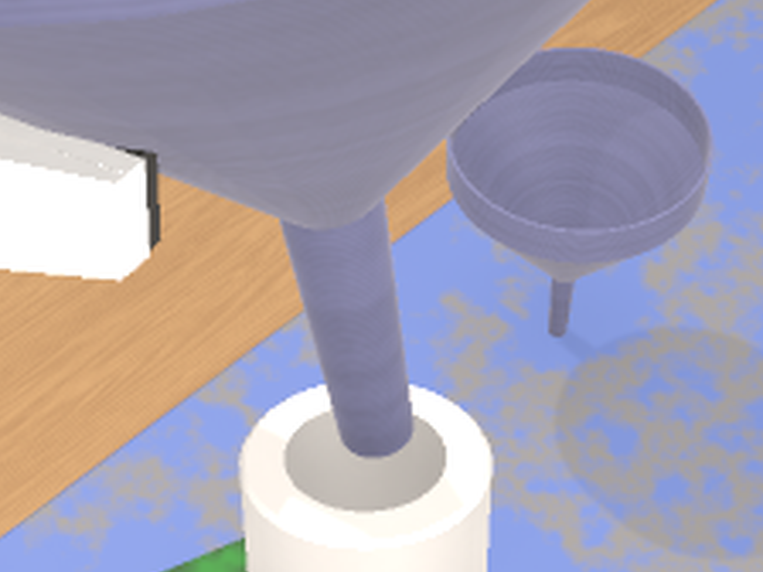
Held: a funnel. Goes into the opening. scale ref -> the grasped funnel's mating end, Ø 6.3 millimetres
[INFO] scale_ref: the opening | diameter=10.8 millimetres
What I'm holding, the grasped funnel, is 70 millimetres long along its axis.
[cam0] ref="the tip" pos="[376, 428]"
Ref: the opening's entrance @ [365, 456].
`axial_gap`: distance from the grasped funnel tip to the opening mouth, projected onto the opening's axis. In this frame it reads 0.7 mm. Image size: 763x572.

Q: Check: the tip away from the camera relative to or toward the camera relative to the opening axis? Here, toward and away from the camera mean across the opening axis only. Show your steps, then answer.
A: Tip at [376, 428], opening at [365, 456]
Gap along the axis ≈ 0.7 mm
Pushed straight in, it lands at [376, 436]
Its miss has a component of 19.8 px away from the camera
Scale that way ≈ 9.87 px/mm
Offset = 19.8 / 9.87 = 2.0 mm
So: Away

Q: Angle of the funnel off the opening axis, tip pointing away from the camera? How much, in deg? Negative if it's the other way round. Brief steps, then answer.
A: Tip at [376, 428]
30 mm back along its center line: [306, 83]
If it were straight, that would be at [372, 17]
The difference has a component of 51.8 px toward the camera
At about 9.13 px/mm, that's 51.8 / 9.13 = 5.7 mm
Its tail end leans asin(5.7 / 30) = 11° that way, so its tip points away from the camera
So: 11

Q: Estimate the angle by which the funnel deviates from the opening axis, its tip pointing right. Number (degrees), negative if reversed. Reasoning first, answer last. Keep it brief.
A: Tip at [376, 428]
30 mm back along its center line: [306, 83]
If it were straight, that would be at [372, 17]
The difference has a component of 66.0 px left
At about 18.37 px/mm, that's 66.0 / 18.37 = 3.6 mm
Its tail end leans asin(3.6 / 30) = 7° that way, so its tip points right
So: 7

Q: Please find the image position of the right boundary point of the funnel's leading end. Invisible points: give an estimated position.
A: [414, 424]

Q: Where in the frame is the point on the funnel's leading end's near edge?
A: [378, 457]

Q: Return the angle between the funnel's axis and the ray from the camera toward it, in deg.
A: 39°

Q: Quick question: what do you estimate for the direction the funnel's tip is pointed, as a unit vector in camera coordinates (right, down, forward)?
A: [0.13, 0.58, 0.80]

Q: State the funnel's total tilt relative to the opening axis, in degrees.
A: 13°
